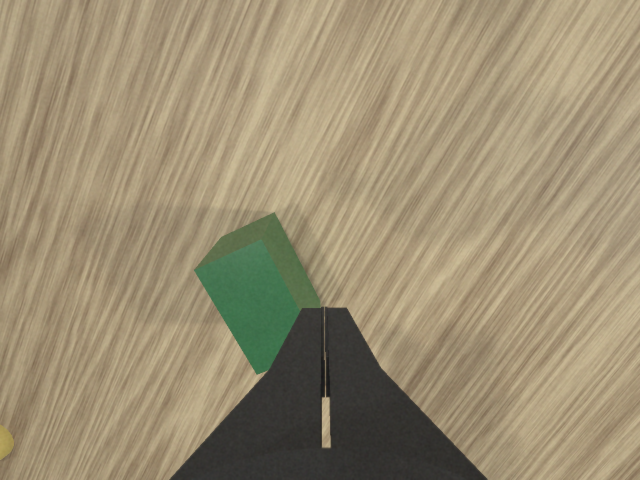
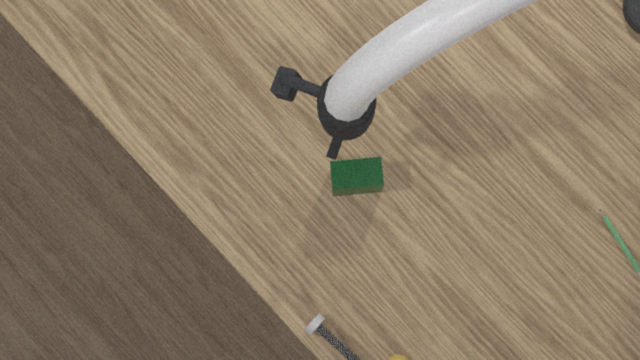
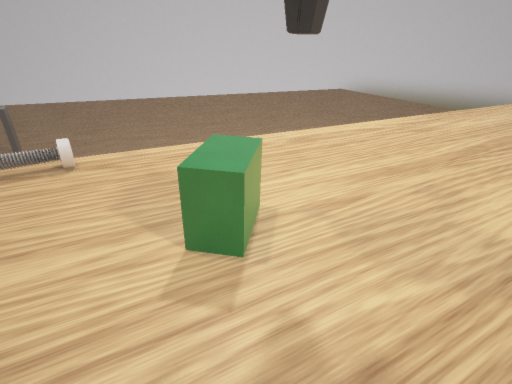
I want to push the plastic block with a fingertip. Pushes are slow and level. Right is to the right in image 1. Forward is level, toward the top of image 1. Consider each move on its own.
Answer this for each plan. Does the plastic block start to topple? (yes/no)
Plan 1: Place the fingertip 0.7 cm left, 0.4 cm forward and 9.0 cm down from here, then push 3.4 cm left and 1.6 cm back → no
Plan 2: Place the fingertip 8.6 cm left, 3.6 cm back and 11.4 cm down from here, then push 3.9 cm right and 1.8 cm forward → no
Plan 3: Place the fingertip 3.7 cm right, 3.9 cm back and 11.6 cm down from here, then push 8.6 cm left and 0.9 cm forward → no
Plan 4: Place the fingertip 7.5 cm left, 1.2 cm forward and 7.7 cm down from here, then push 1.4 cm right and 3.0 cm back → no
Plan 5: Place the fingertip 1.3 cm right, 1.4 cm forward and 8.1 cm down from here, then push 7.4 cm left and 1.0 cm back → no
